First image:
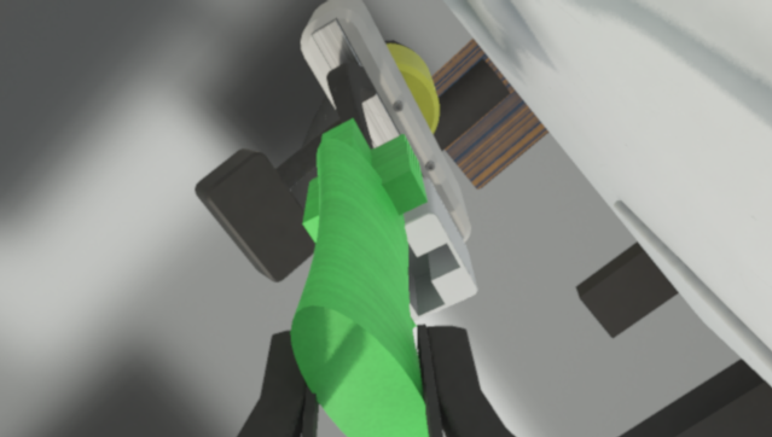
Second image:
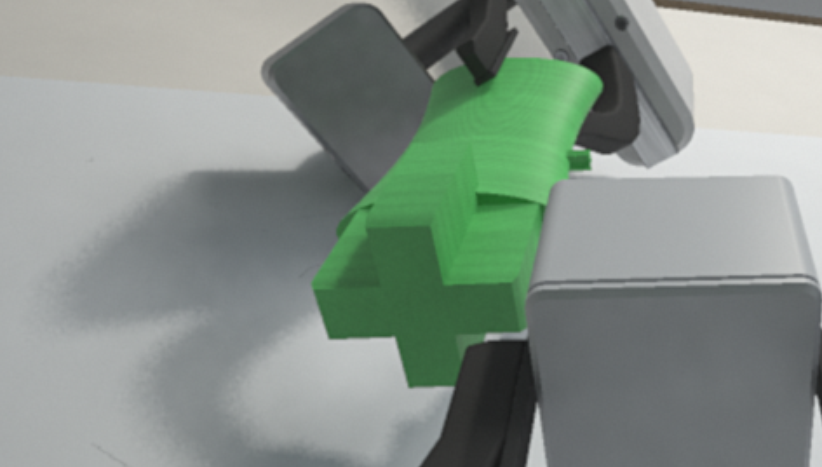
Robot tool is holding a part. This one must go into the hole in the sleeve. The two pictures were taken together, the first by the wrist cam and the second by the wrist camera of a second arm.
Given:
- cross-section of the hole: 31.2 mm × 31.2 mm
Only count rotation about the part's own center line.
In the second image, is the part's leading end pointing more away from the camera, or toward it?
toward
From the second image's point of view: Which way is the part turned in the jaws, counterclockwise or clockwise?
clockwise
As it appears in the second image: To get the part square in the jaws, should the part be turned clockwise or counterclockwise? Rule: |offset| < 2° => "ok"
counterclockwise
